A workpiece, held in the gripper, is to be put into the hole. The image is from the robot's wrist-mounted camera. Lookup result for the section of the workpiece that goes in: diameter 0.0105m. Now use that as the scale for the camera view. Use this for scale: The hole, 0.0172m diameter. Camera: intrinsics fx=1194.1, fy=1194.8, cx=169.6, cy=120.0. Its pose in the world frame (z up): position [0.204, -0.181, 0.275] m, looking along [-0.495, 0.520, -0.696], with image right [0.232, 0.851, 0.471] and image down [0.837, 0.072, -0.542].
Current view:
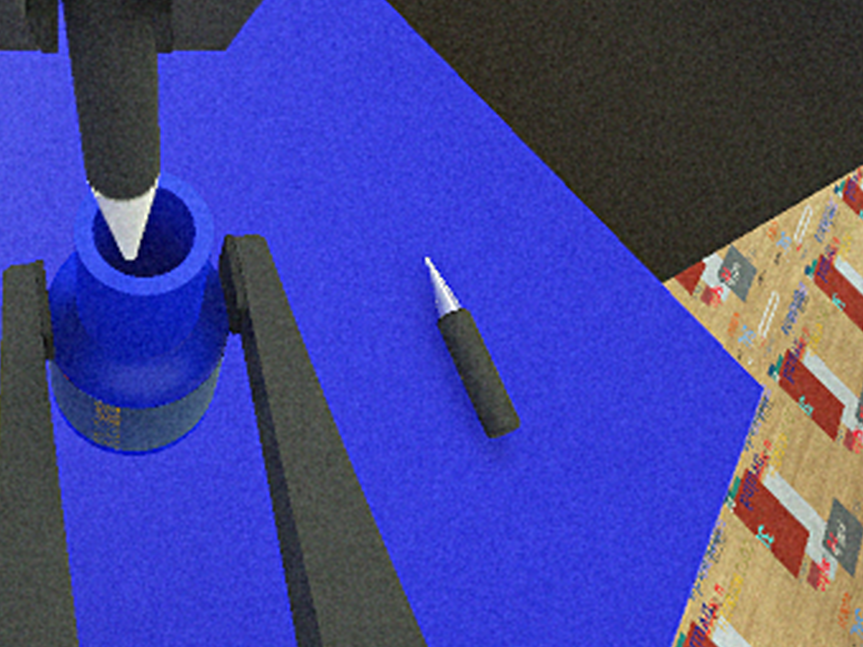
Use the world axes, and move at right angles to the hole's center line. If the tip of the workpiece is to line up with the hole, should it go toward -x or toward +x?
-x
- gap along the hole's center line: 3.9 mm
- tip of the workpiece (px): [129, 254]
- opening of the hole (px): [144, 229]
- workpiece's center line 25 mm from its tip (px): [123, 179]
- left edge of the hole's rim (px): [92, 226]
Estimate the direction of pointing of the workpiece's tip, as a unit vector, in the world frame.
[0.01, 0.49, -0.87]
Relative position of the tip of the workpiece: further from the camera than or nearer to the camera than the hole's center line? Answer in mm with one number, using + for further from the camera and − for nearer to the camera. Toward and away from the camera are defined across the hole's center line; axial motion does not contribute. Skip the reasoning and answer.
-6.3
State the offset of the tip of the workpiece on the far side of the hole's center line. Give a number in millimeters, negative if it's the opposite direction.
-6.3
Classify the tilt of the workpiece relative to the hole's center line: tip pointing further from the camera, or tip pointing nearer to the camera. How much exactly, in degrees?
0 degrees
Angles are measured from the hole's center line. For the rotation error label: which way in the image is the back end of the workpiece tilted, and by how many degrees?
Left, 3°
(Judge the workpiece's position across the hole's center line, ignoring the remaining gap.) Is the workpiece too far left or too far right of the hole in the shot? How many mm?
Left, 2.1 mm
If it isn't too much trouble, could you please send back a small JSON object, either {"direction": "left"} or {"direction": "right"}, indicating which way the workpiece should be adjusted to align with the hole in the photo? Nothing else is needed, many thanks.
{"direction": "right"}
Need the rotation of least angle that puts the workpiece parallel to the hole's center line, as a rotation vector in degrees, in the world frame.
[-3, 1, 0]
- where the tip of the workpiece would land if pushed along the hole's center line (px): [129, 264]
